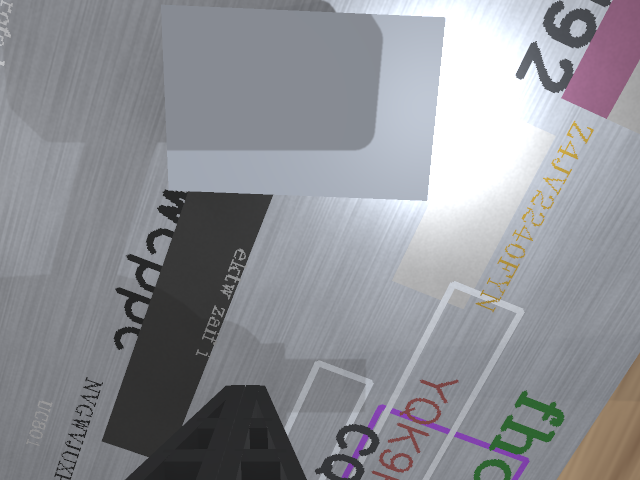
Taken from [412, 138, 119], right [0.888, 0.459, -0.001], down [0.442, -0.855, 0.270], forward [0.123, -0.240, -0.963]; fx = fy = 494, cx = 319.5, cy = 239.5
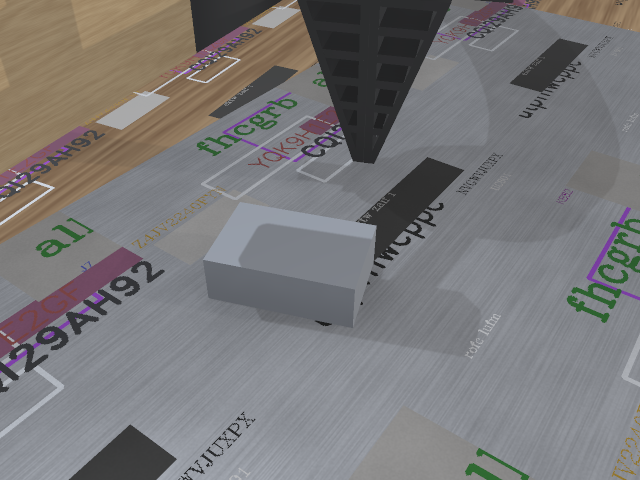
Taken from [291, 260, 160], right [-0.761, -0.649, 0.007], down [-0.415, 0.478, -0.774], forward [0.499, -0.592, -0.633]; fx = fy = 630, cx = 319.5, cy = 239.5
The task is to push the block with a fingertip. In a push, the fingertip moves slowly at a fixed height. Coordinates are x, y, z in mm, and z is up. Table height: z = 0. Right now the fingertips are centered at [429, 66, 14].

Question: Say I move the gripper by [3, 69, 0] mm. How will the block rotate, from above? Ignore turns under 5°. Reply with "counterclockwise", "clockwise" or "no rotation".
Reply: counterclockwise
